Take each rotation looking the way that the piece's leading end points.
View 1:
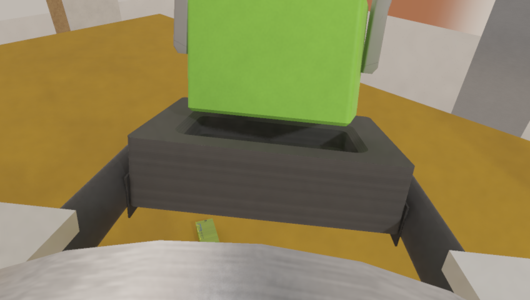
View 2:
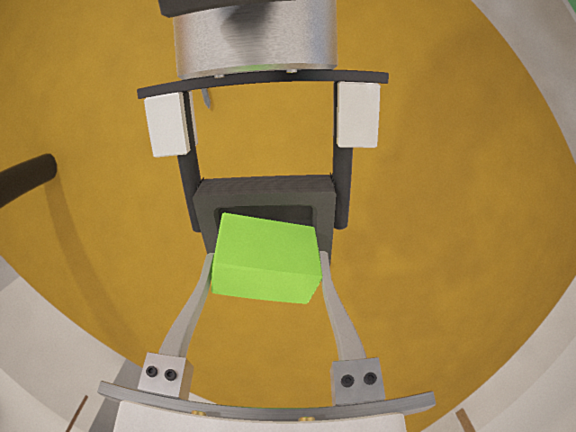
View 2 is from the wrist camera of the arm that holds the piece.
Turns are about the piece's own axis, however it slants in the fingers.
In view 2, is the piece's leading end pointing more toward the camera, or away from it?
Away
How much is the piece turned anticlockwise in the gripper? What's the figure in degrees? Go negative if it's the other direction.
-16
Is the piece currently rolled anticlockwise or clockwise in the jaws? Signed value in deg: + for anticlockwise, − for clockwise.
-16
